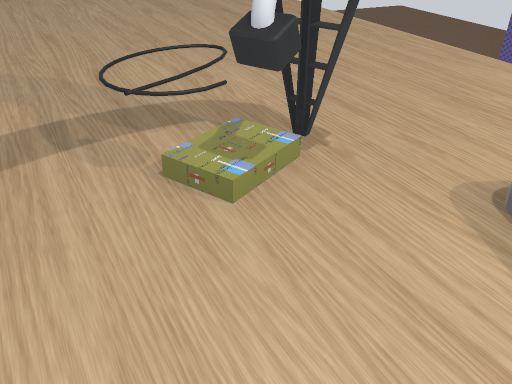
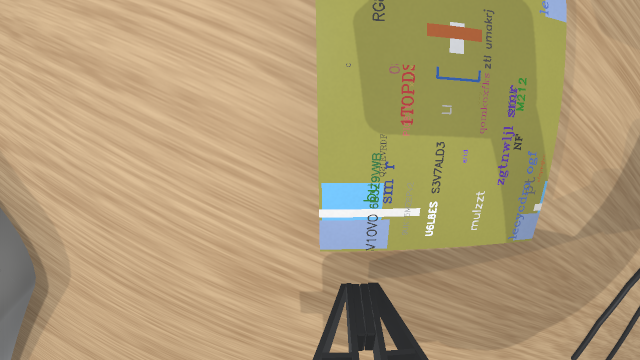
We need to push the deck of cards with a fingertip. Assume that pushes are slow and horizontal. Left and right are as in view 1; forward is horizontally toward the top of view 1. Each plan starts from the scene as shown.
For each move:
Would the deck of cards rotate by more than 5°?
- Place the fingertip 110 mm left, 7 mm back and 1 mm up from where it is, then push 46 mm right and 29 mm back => No
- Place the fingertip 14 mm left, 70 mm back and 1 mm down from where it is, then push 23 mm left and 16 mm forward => No
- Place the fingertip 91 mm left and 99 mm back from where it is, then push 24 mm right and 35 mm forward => No
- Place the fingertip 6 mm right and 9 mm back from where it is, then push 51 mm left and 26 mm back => No
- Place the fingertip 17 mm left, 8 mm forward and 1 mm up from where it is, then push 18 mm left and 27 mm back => No
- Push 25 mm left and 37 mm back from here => Yes
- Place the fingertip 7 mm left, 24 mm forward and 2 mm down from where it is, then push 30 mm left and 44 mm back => No
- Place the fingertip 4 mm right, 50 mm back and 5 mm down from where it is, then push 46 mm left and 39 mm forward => Yes
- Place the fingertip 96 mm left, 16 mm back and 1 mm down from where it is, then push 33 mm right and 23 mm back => No
